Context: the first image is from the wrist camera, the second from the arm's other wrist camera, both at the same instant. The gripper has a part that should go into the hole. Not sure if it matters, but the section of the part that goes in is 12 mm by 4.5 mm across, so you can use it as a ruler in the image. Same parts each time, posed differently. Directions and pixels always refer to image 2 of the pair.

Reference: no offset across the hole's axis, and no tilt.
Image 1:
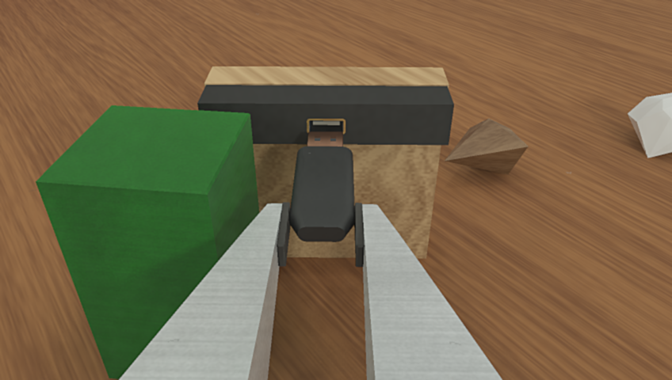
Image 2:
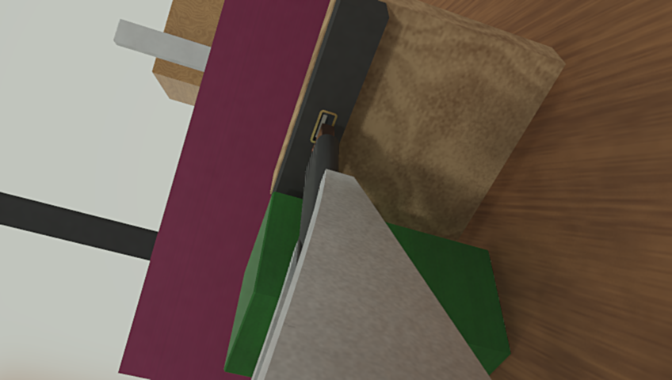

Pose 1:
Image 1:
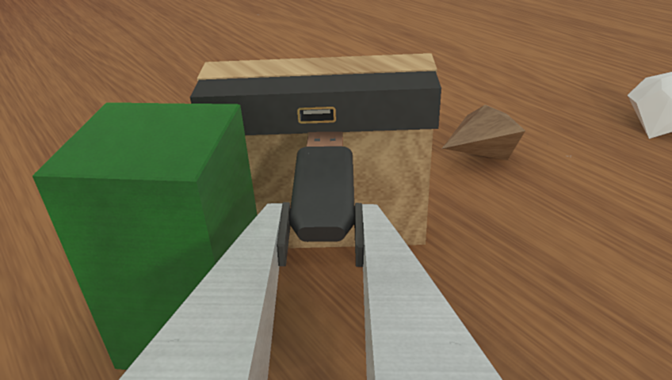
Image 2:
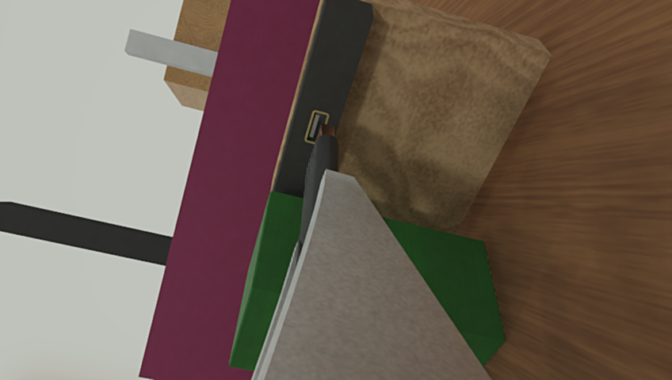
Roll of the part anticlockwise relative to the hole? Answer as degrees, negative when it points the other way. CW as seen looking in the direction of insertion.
-1
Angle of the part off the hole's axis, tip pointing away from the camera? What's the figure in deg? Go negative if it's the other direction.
0
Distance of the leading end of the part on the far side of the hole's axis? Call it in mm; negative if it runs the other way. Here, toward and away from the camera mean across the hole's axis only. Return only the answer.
-3.0
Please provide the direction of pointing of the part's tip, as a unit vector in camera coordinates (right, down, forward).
[0.01, -0.58, 0.82]
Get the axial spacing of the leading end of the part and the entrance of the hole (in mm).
13.0 mm

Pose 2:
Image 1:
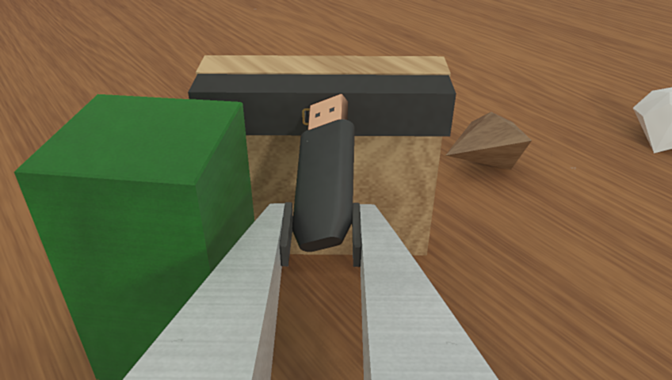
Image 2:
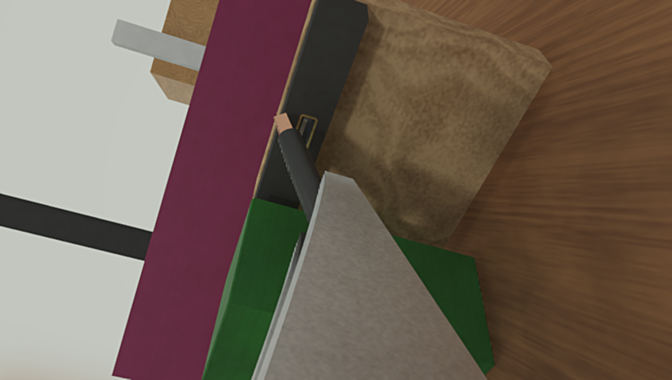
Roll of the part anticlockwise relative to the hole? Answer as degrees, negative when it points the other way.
+30
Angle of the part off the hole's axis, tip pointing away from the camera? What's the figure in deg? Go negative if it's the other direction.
-5
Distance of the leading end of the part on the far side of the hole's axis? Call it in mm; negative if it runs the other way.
-3.5
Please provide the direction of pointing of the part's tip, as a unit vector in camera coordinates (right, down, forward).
[-0.30, -0.66, 0.69]
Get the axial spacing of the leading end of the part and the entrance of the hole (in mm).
5.1 mm

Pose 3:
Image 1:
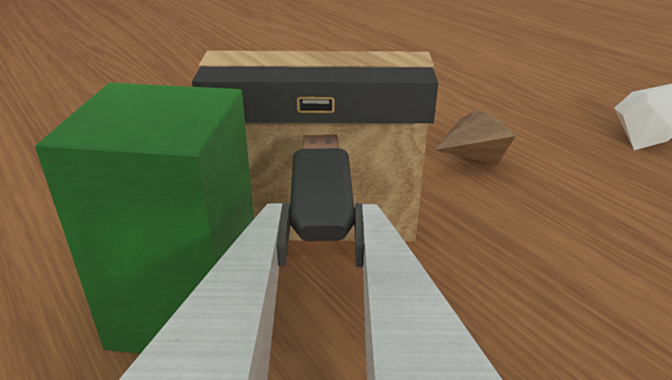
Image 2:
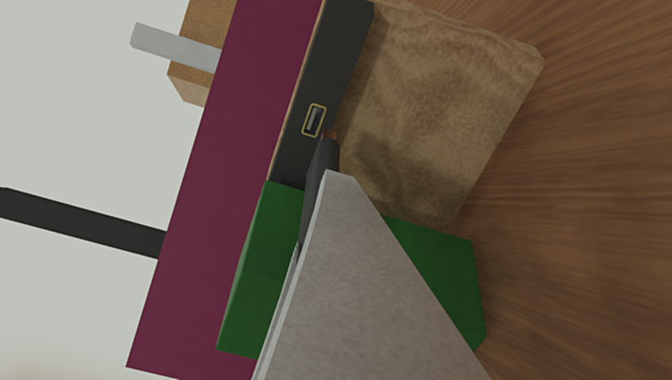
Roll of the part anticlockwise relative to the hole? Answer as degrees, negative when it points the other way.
0
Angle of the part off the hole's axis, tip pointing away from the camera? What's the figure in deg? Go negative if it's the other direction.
+2
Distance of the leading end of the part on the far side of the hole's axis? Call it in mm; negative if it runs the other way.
-1.3
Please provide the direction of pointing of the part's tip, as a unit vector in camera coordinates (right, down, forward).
[0.03, -0.54, 0.84]
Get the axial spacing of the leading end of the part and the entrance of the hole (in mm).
18.8 mm

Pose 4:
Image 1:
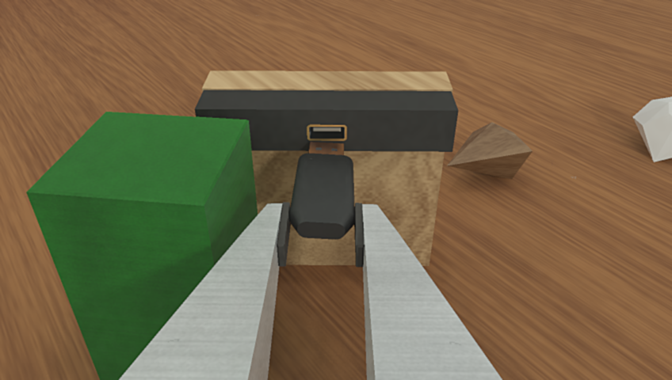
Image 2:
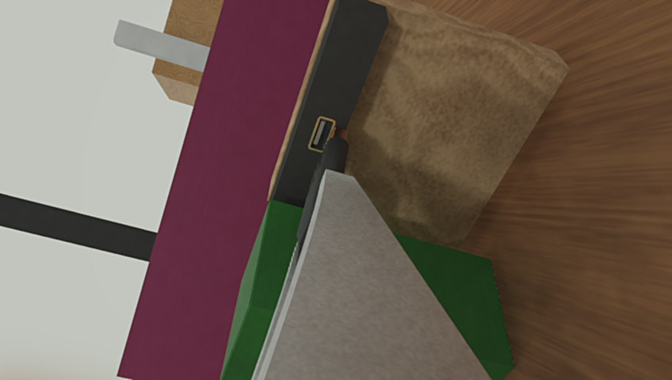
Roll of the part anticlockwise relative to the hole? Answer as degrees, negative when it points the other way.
-3
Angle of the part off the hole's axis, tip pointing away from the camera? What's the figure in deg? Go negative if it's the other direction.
+1
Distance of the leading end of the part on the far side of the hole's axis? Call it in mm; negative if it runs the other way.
+1.5
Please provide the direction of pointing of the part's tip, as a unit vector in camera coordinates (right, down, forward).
[0.12, -0.55, 0.83]
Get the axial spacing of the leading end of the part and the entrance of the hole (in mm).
1.9 mm
